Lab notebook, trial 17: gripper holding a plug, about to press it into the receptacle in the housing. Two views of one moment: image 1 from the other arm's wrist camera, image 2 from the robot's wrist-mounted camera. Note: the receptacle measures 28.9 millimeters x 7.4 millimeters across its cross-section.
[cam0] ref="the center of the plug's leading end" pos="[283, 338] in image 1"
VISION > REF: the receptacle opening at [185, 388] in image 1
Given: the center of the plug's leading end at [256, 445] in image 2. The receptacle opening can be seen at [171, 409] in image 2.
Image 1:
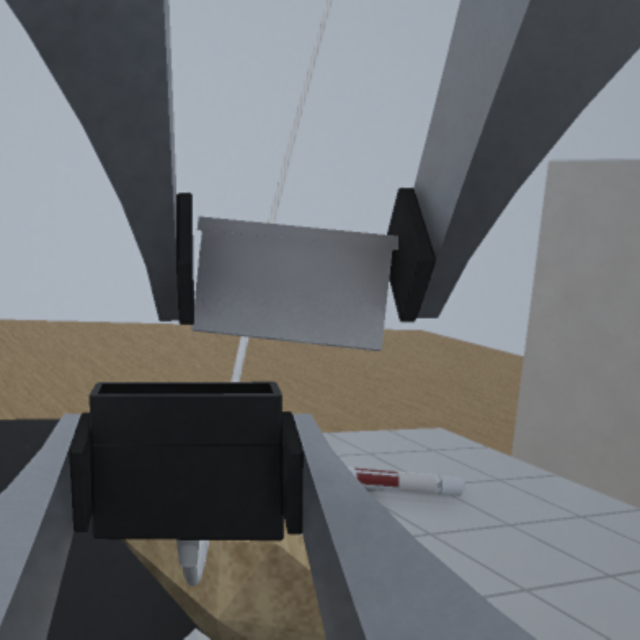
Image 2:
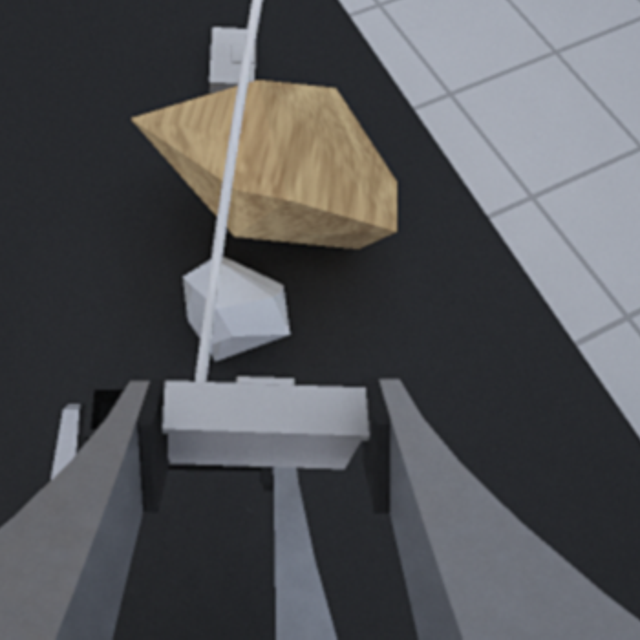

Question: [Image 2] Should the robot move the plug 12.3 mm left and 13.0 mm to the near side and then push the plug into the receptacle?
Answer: No. That move goes the wrong way. Swing the plug's back end 7° left, pivoting on its leading end. Shift the plug 12.3 mm left and 13.0 mm to the far side. Then slide it straight in.

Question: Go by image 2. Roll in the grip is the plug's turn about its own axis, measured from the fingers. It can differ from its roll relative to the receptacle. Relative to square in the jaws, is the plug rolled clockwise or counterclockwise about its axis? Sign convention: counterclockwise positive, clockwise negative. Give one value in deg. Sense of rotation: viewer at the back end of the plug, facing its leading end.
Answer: 0
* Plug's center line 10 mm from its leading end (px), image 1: [289, 274]
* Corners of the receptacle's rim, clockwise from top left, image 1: [102, 383], [269, 383], [274, 393], [96, 394]
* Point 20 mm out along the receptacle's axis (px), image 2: [156, 370]
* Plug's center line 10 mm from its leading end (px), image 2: [261, 425]
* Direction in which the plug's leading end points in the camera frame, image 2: [-0.04, 0.56, 0.83]
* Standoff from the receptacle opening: 9.9 mm
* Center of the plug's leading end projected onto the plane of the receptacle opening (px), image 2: [257, 461]
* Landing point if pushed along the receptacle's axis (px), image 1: [283, 402]

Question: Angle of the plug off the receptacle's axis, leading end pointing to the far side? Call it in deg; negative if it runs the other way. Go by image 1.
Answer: -3

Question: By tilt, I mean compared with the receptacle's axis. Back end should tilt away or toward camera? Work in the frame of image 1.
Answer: toward

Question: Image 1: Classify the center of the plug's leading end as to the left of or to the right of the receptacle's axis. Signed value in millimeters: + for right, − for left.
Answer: 15.8

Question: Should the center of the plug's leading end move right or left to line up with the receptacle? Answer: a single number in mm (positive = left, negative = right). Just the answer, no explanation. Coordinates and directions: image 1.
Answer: 15.8
